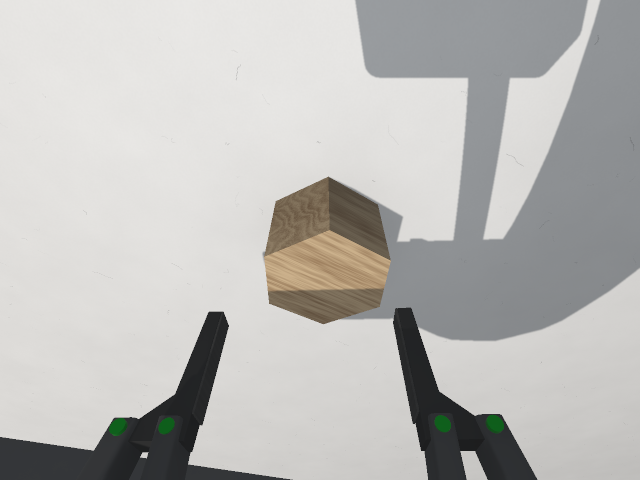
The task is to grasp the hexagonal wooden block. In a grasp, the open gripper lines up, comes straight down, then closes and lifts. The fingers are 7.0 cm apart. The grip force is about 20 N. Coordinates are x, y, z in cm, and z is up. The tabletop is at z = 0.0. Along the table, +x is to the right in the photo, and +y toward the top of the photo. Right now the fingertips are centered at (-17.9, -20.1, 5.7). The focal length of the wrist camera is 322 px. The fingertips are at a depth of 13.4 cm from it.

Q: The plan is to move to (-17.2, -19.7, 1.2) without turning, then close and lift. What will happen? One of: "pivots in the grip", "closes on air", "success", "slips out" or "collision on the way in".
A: success

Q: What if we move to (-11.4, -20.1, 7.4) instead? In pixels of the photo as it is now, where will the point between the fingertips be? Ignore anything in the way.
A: (480, 357)

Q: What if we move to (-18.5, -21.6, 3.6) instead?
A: (299, 300)

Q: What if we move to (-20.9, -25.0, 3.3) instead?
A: (260, 335)

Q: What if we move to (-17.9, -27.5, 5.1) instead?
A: (312, 387)

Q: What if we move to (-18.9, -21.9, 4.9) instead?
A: (288, 327)
